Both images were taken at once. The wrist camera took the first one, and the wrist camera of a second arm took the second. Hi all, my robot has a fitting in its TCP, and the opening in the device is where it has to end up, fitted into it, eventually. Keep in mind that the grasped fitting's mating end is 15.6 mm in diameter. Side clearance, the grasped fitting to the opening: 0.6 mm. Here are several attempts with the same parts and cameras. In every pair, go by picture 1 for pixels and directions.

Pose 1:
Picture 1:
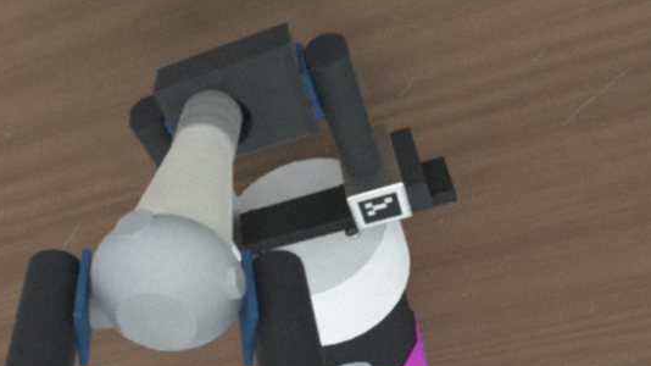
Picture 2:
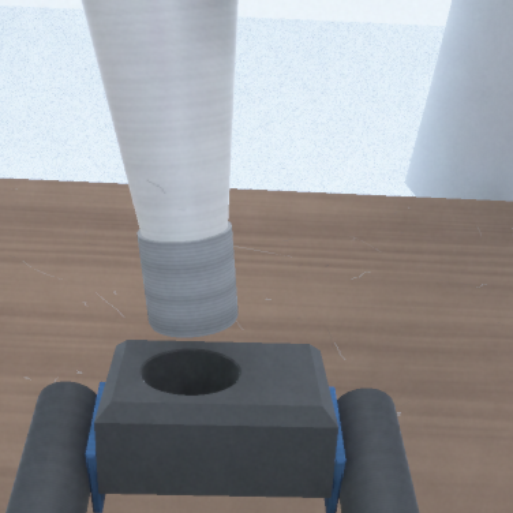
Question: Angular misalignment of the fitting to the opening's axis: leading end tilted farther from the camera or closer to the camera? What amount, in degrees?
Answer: closer, 1 degree

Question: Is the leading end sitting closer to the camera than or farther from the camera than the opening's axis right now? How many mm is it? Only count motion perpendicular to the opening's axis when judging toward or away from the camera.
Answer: closer, 6.1 mm

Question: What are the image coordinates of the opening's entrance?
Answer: (221, 123)

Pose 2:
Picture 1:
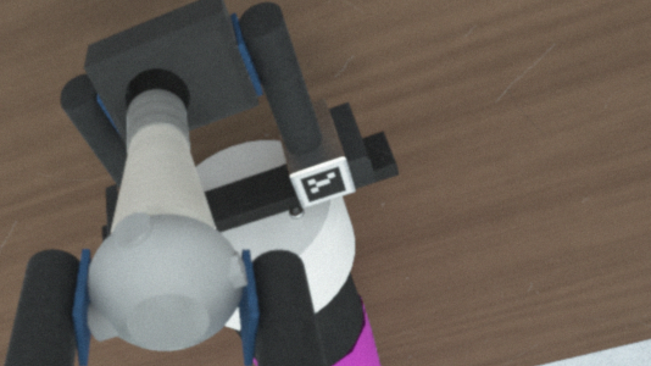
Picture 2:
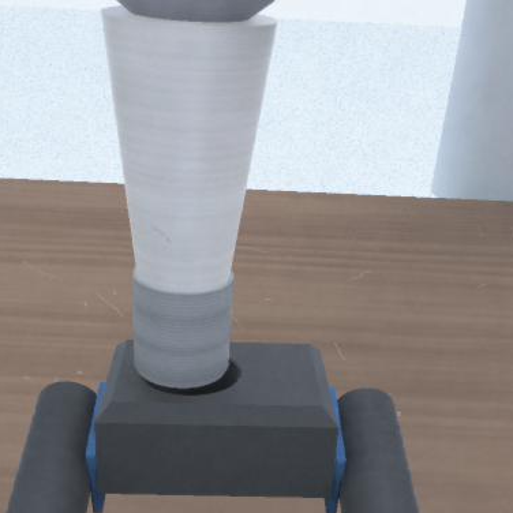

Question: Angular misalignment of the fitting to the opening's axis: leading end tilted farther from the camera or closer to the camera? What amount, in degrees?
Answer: closer, 1 degree

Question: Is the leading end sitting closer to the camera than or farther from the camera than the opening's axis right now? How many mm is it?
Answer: farther, 3.3 mm

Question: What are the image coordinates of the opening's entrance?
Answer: (157, 98)

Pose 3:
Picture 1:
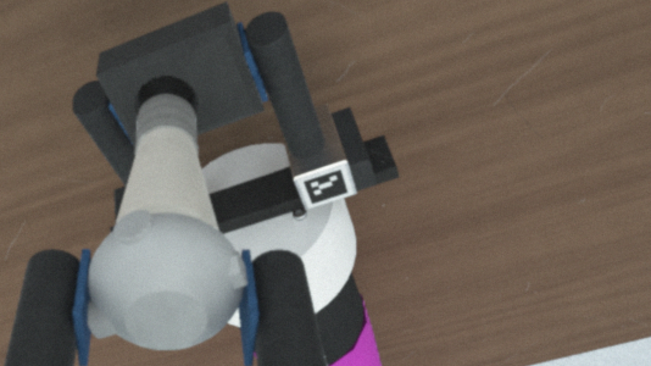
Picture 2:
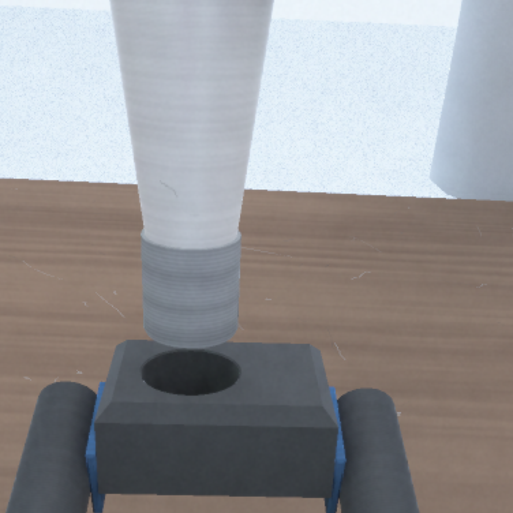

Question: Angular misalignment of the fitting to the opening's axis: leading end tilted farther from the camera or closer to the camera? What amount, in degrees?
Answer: 0 degrees

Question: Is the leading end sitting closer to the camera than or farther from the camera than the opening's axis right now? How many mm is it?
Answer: 0.0 mm

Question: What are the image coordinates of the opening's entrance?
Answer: (166, 104)

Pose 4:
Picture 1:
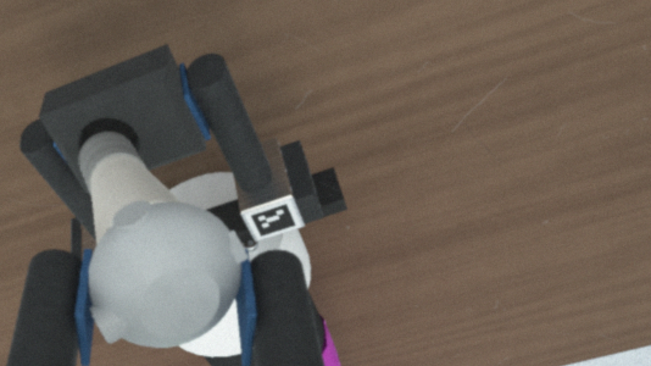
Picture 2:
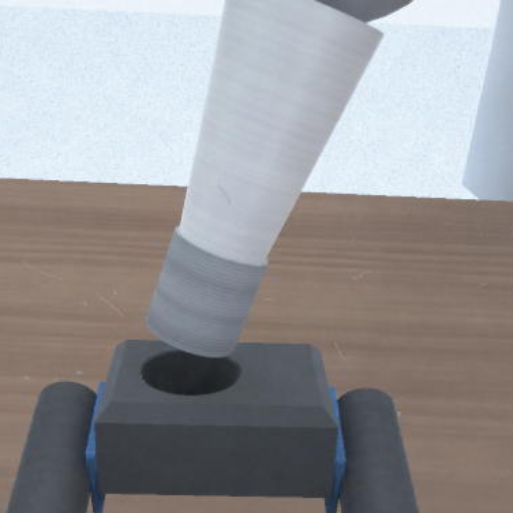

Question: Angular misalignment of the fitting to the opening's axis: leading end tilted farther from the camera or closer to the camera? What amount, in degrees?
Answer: farther, 13 degrees

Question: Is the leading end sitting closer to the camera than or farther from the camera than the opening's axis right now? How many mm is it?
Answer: farther, 0.1 mm

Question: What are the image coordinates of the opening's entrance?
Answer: (108, 144)

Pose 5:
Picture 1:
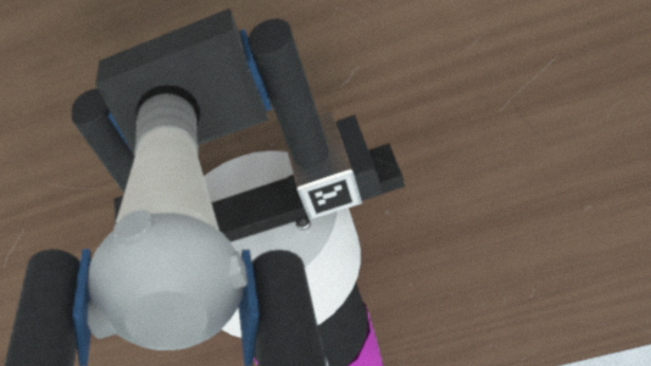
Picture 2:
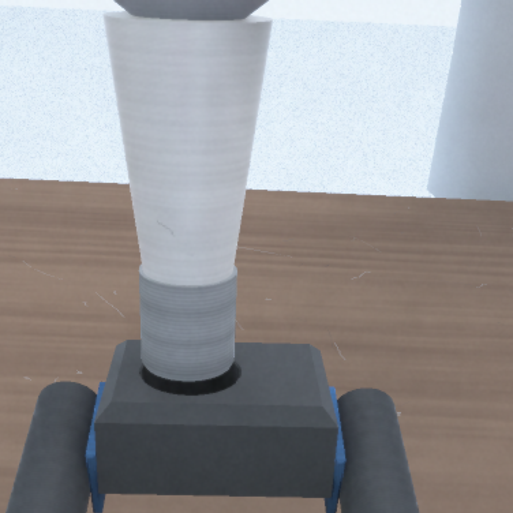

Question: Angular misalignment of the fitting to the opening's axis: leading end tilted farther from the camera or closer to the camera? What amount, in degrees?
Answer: 0 degrees

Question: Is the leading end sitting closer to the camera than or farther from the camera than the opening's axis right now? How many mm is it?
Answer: farther, 0.4 mm

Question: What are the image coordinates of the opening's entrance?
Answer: (167, 114)

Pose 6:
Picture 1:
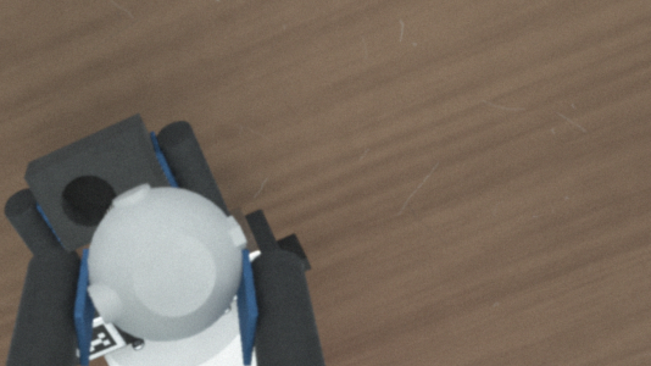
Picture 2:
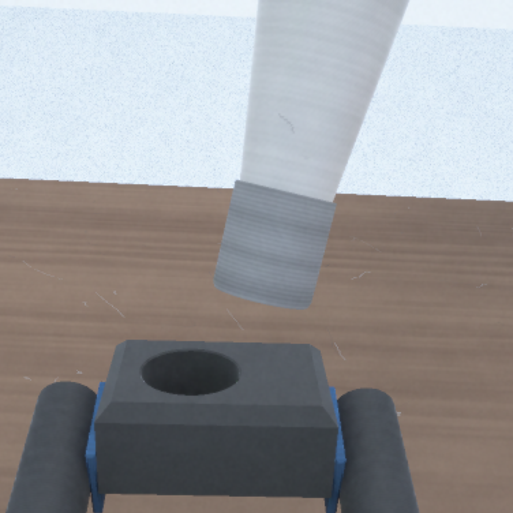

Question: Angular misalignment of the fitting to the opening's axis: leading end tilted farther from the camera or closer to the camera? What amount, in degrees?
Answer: farther, 17 degrees

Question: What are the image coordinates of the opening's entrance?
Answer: (89, 202)
